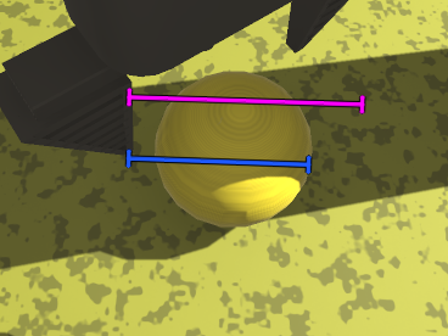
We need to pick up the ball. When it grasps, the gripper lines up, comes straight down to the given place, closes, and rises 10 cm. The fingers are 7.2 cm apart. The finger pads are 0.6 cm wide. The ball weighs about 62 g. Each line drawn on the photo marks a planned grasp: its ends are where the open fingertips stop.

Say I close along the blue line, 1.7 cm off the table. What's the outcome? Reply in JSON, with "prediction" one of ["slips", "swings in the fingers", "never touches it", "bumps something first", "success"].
{"prediction": "success"}
